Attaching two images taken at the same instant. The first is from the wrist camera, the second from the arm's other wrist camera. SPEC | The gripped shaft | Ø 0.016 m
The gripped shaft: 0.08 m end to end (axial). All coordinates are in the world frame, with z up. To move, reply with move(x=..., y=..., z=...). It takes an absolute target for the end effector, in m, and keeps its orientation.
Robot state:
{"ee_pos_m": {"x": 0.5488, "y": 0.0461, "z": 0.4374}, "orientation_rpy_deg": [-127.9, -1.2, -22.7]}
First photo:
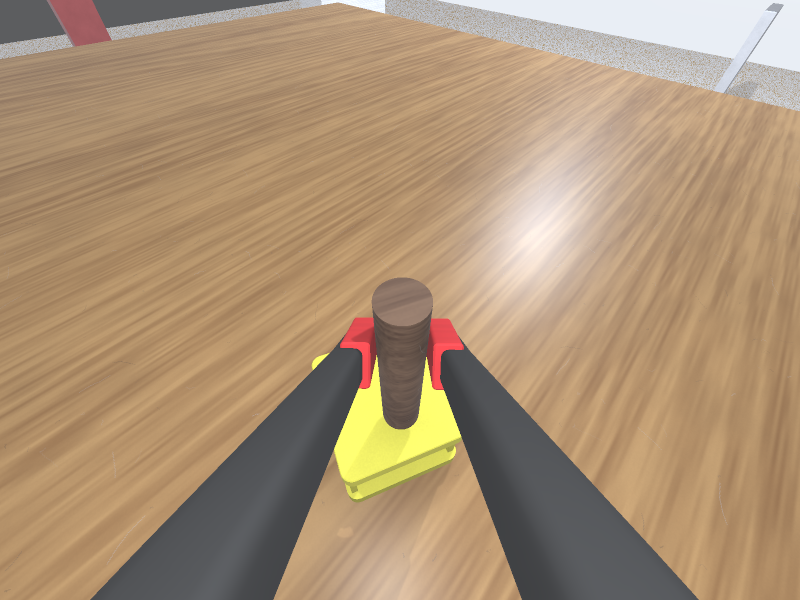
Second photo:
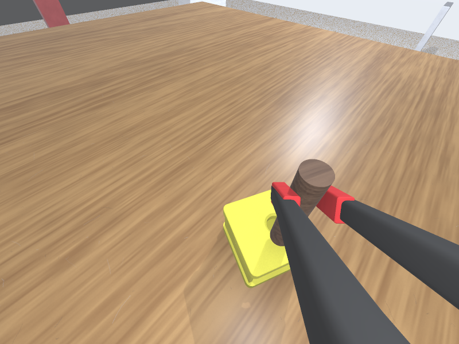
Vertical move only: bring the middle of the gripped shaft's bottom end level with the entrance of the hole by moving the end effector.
move(x=0.5488, y=0.0461, z=0.4325)
